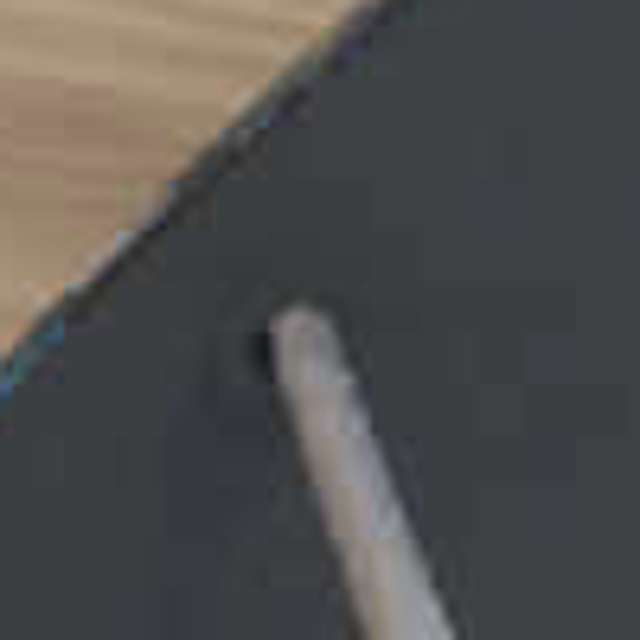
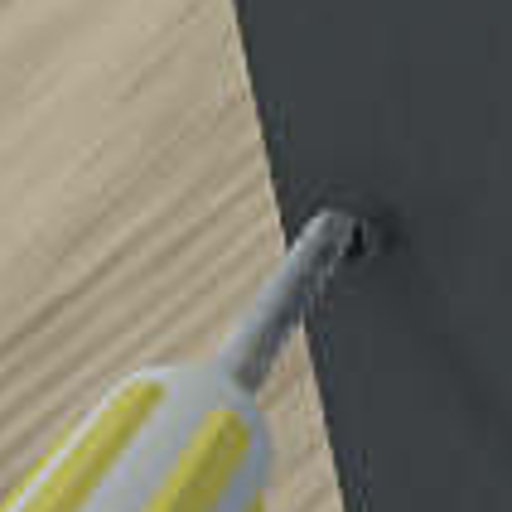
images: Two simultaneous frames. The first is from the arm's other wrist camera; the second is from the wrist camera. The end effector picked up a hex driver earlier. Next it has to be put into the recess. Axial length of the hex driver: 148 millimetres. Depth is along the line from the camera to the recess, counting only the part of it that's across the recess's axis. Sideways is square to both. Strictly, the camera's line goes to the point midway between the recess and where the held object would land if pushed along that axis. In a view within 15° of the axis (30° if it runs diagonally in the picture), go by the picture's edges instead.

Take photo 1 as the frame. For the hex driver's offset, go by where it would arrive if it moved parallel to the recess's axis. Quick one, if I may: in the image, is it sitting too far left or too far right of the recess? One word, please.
right

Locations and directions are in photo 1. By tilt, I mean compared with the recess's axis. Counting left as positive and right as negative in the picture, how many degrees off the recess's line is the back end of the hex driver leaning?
-10°

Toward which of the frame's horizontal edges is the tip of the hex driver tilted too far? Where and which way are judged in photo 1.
Toward the top edge

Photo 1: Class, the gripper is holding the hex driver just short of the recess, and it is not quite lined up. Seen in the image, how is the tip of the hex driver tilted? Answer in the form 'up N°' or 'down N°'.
up 15°

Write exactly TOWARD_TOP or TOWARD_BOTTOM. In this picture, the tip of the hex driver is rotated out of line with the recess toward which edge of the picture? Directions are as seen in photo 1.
TOWARD_TOP

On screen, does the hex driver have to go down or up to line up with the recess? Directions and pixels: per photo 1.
Down

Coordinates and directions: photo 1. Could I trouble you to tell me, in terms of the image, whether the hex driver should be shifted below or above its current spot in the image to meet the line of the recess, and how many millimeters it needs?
Below, 2 mm

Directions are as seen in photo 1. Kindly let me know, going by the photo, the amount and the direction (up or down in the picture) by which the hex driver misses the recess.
Up, 2 mm

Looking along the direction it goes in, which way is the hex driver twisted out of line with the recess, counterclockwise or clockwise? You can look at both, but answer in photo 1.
It's twisted 9° clockwise out of line.

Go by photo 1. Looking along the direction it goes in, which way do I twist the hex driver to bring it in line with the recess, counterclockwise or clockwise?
Twist it 9° counterclockwise.

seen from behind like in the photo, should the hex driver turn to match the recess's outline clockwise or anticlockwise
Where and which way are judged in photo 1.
anticlockwise
